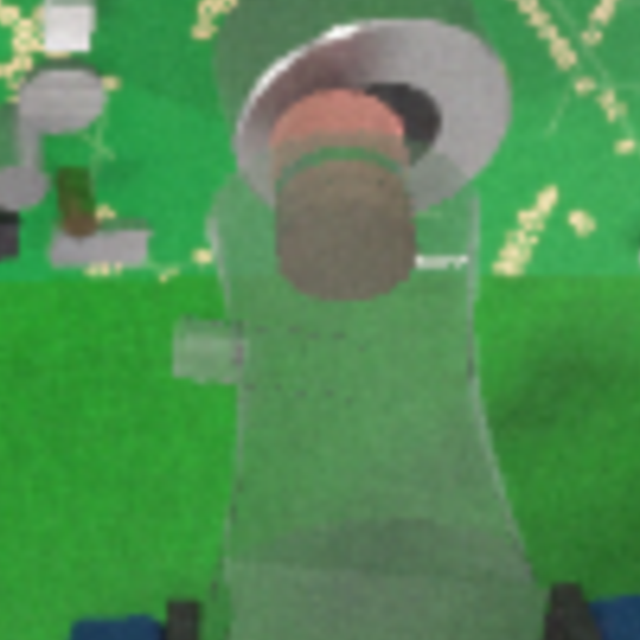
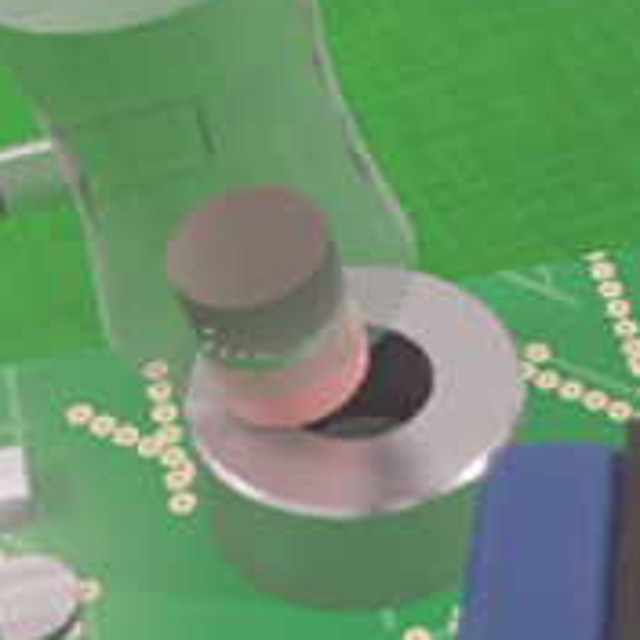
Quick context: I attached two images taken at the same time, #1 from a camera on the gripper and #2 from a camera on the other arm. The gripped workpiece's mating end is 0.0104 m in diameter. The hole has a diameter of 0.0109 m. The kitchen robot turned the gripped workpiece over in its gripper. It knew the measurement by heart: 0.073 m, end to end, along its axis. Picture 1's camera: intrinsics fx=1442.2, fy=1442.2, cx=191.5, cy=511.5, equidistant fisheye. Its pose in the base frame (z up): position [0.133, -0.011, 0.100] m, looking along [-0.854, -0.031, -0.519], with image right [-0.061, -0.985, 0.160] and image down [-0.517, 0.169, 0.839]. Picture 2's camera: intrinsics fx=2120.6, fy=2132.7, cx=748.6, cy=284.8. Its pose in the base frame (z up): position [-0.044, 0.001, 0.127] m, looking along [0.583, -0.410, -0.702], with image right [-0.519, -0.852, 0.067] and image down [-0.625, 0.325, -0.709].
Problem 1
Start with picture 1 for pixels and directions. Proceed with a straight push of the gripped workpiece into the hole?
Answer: Not yet. Swing the gripped workpiece's back end 9.2 deg right, pivoting on its tip. Shift the gripped workpiece 3.1 mm right and 2.6 mm away from the camera. Then guide it straight in.
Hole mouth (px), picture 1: [376, 132]
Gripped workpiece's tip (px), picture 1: [337, 136]
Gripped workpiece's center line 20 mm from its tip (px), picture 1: [353, 335]
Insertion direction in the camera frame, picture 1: [-0.16, -0.84, 0.52]
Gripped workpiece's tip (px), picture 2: [293, 367]
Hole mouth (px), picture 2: [355, 380]
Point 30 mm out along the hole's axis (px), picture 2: [323, 34]
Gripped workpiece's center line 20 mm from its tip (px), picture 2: [217, 166]
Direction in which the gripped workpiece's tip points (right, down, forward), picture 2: [0.07, 0.64, 0.76]
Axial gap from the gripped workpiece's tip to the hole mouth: 1.5 mm
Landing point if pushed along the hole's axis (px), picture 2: [295, 383]
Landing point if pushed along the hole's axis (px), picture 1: [332, 123]
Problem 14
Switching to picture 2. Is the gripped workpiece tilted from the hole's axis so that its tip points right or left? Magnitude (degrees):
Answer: 8.7 deg right
